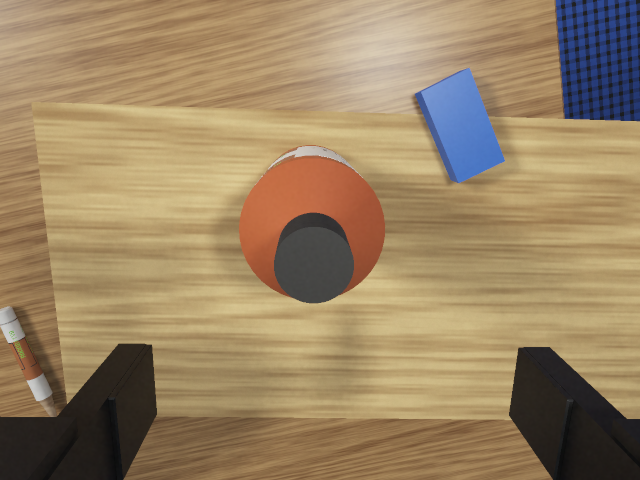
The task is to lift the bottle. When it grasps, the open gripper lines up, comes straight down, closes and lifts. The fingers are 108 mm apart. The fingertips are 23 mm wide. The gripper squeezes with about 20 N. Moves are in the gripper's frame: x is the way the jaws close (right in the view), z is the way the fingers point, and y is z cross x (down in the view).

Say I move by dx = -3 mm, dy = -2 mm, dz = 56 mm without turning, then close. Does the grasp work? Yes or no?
No
